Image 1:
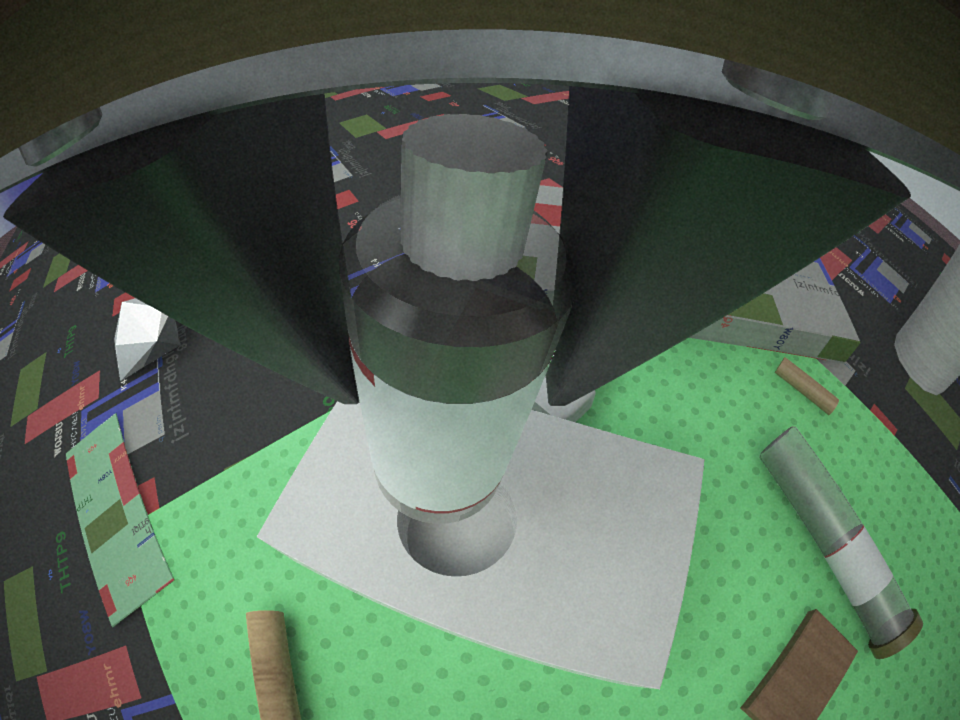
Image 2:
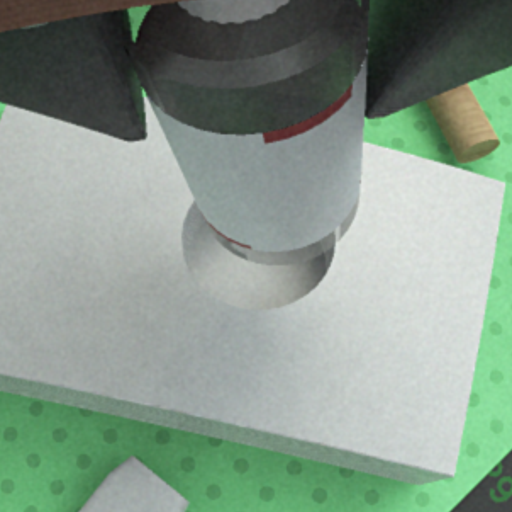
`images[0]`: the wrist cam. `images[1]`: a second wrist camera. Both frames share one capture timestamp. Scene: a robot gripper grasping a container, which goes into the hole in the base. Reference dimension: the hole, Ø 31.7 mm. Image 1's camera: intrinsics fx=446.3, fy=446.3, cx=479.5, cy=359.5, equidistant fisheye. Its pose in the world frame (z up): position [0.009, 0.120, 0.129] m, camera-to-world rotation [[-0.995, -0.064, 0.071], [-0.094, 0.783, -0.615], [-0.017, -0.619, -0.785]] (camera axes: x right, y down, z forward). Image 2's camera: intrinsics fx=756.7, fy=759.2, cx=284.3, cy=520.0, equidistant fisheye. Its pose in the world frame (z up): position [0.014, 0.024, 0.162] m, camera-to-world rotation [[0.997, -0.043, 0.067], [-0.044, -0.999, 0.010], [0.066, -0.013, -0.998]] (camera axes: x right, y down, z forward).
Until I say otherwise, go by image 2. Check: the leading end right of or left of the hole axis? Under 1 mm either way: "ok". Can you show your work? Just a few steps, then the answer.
Leading end at (280, 196), hole at (258, 237)
Gap along the axis ≈ 26.1 mm
Pushed straight in, it lands at (272, 250)
Its miss has a component of 15.3 px right
Scale that way ≈ 4.9 px/mm
Offset = 15.3 / 4.9 = 3.1 mm
Answer: right

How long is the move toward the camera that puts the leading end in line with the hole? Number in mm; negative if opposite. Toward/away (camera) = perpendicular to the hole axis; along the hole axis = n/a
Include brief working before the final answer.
Image 2: leading end at (280, 196), hole at (258, 237)
Image 1: leading end at (437, 466), hole at (456, 518)
Let g be the gap along the axis, d the offset away from image 2's camera, and s the offset to the right in image 2
s ≈ 3.1 mm
In image 2 it looks 7.4 mm out along the axis: 0.38 g + 0.93 d - 0.02 s = 7.4
In image 1 it looks 11.7 mm out along the axis: 0.31 g - 0.85 d + 0.42 s = 11.7
Solving: g = 26.2 mm, d = -2.7 mm
Answer: -2.7

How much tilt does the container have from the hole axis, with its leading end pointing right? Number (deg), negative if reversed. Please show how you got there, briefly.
Leading end at (280, 196)
50 mm back along its center line: (246, 21)
If it were straight, that would be at (307, 17)
The difference has a component of 60.6 px left
At about 8.99 px/mm, that's 60.6 / 8.99 = 6.7 mm
Its top leans asin(6.7 / 50) = 8° that way, so its leading end points right
Answer: 8

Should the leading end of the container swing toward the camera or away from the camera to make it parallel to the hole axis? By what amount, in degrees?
2° toward
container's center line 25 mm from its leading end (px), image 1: (444, 404)
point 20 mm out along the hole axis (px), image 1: (450, 490)
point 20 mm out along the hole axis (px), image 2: (262, 196)
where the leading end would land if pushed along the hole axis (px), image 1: (447, 506)

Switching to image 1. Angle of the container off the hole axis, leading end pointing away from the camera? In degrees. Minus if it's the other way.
2
